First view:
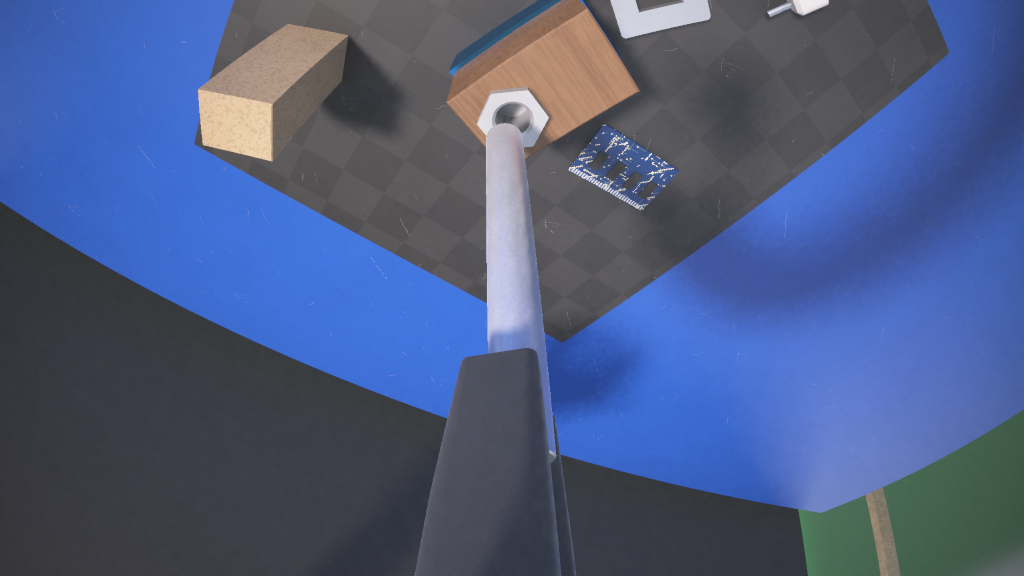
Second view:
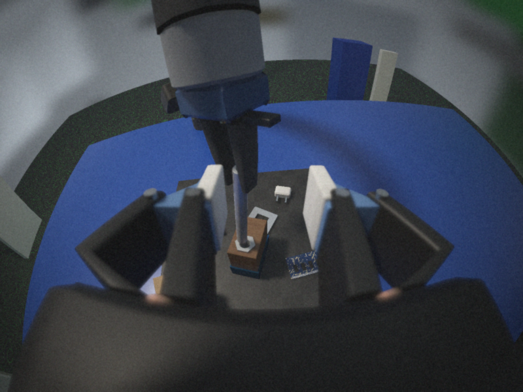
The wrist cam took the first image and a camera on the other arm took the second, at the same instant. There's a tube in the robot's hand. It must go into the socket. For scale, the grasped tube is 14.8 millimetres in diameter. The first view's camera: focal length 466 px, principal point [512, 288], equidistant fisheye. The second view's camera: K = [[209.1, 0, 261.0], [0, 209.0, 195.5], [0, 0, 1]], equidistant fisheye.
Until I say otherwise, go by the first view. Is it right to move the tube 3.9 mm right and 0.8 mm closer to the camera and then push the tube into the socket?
Not yet. Swing the tube's tail end 6° closer to the camera, pivoting on its leading end. Then make that move, and guide it straight in.
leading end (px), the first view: [504, 138]
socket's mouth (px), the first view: [512, 120]
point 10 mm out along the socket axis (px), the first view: [513, 130]
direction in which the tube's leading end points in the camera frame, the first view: [-0.04, -0.76, 0.65]
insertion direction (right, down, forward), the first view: [-0.02, -0.69, 0.72]
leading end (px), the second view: [242, 238]
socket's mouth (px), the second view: [245, 243]
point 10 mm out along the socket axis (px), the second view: [244, 239]
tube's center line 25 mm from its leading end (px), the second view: [241, 229]
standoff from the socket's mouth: 16.5 mm
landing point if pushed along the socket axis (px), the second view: [243, 245]
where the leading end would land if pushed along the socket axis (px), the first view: [504, 122]
